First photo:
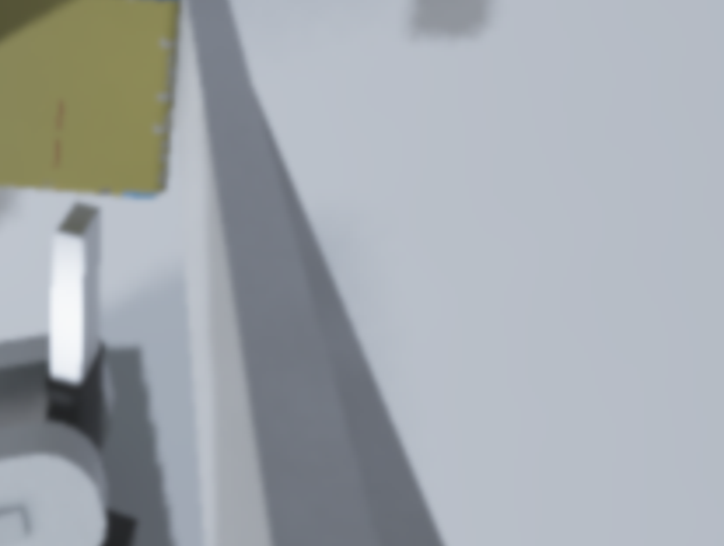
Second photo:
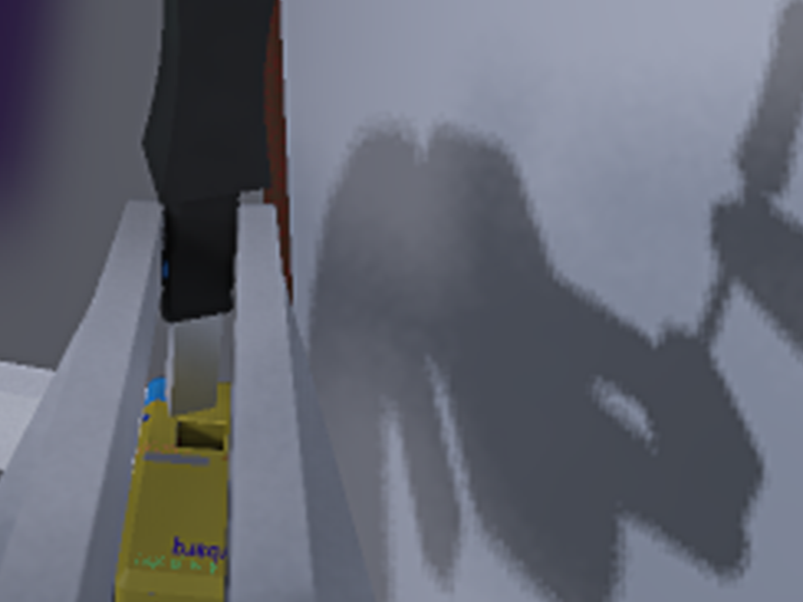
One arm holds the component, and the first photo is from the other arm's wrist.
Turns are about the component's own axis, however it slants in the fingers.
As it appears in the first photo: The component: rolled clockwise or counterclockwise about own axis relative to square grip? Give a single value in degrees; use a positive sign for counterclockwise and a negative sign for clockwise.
-17.2
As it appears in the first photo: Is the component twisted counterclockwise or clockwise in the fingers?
clockwise
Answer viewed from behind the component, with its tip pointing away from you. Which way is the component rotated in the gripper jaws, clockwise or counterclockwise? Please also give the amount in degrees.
17.2 degrees counterclockwise
